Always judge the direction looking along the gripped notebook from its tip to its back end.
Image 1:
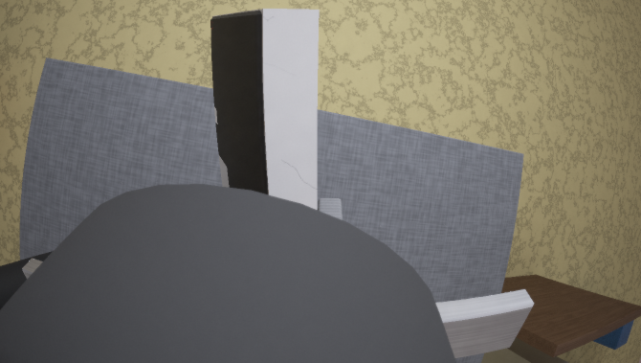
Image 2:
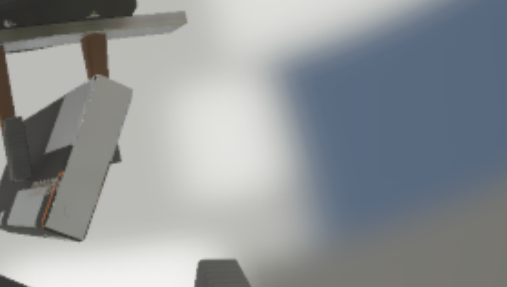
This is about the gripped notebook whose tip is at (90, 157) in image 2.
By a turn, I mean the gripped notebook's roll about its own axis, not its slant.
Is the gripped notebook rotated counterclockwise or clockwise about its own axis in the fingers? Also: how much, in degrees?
clockwise, 31 degrees
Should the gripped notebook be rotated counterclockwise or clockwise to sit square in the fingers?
counterclockwise
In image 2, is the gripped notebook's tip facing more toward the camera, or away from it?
toward
